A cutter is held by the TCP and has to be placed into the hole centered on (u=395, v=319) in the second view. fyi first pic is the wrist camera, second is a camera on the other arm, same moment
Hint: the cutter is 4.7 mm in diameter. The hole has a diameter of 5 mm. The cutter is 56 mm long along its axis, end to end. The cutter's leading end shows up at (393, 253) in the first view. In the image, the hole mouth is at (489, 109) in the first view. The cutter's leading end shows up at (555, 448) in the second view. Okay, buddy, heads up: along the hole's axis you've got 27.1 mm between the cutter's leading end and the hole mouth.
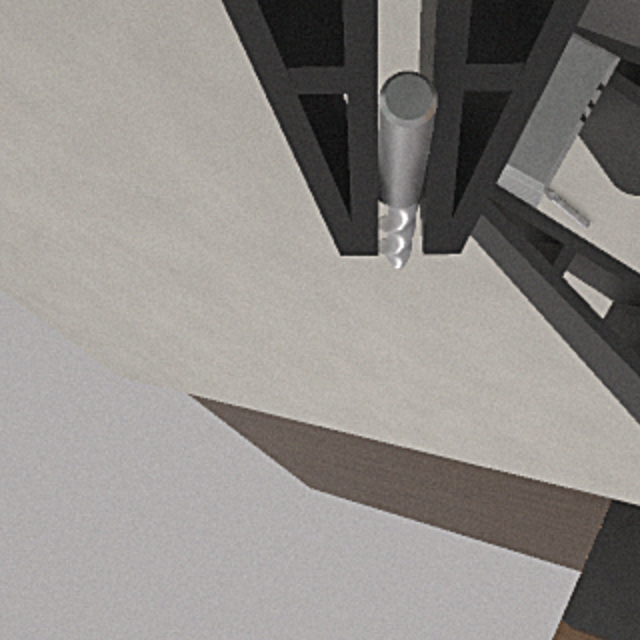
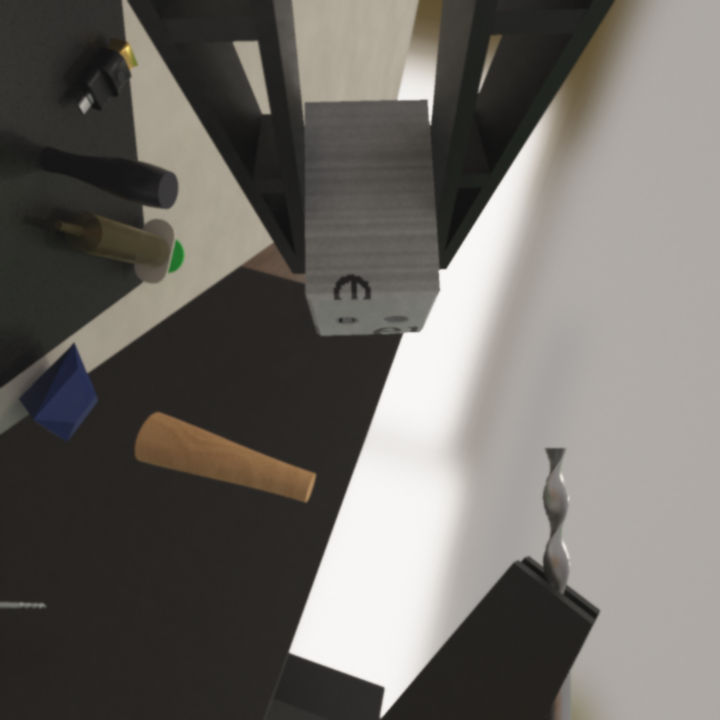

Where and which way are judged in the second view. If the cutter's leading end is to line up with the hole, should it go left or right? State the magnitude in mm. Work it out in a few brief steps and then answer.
Leading end at (555, 448), hole at (395, 319)
Gap along the axis ≈ 27.1 mm
Pushed straight in, it lands at (540, 315)
Its miss has a component of 145.0 px right
Scale that way ≈ 4.94 px/mm
Offset = 145.0 / 4.94 = 29.4 mm
So: Left, 29.4 mm

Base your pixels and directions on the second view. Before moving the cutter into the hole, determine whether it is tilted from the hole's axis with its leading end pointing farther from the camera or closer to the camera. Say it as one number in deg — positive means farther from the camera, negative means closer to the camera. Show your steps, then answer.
Leading end at (555, 448)
30 mm back along its center line: (556, 614)
If it were straight, that would be at (573, 614)
The difference has a component of 1.5 px closer to the camera
At about 1.74 px/mm, that's 1.5 / 1.74 = 0.9 mm
Its tail end leans asin(0.9 / 30) = 2° that way, so its leading end points farther from the camera
So: 2

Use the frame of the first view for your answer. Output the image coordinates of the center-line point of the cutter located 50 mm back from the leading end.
(405, 124)

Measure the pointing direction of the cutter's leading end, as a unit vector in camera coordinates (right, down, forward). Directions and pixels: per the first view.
[0.00, 0.06, 1.00]

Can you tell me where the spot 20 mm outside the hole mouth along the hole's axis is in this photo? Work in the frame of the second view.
(400, 416)

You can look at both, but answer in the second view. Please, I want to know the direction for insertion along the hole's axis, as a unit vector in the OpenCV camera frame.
[-0.03, -0.98, 0.21]

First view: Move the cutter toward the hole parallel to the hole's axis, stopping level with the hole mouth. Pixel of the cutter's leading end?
(399, 275)
